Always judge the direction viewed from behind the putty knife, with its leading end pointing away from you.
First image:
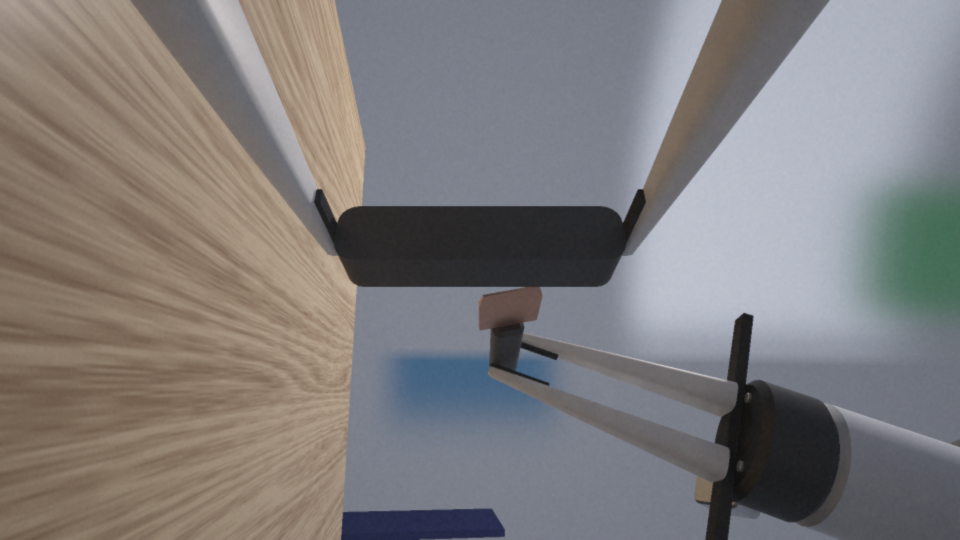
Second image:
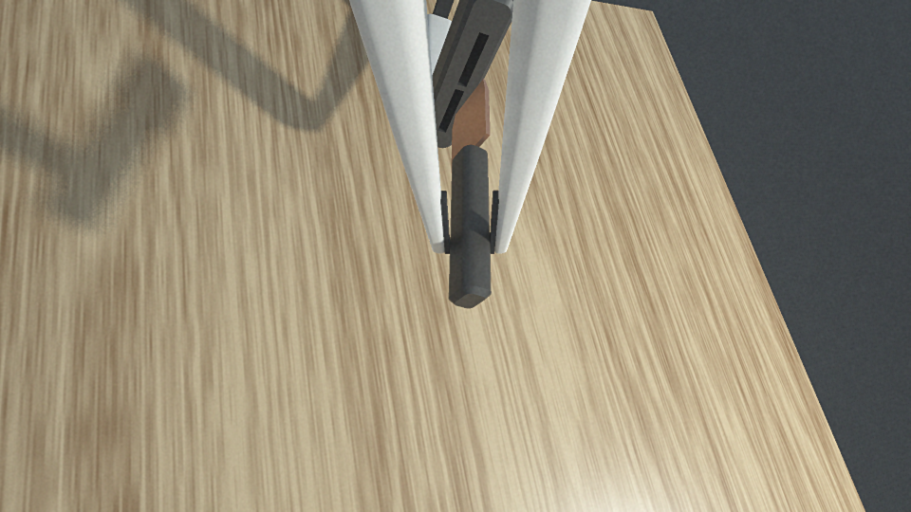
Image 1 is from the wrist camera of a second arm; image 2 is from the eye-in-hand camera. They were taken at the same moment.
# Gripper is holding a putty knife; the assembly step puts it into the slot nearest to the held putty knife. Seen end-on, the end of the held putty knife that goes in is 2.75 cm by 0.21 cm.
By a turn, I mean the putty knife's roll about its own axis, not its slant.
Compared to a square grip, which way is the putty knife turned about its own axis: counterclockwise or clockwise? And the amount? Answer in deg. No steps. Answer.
31.6° clockwise
